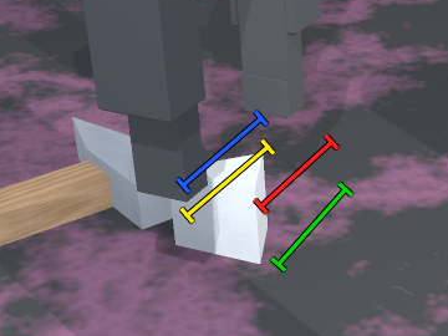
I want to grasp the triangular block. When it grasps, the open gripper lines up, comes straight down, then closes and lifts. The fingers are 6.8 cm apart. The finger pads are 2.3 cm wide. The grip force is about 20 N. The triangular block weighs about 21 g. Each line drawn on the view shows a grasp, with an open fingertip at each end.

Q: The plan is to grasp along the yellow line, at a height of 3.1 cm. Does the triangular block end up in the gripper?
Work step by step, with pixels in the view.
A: Open fingertips: [187, 215] and [267, 146]
Way in: clear.
The fingers overlap it by 0.6 cm from their tips.
Width at the pads: 2.9 cm
Once gripped, the pads press on it head-on.
Weight: about 21 g
Center of mass: [231, 207], 0.2 cm horizontally from the middle of where it's gripped
The pads can hold that.
Answer: Yes
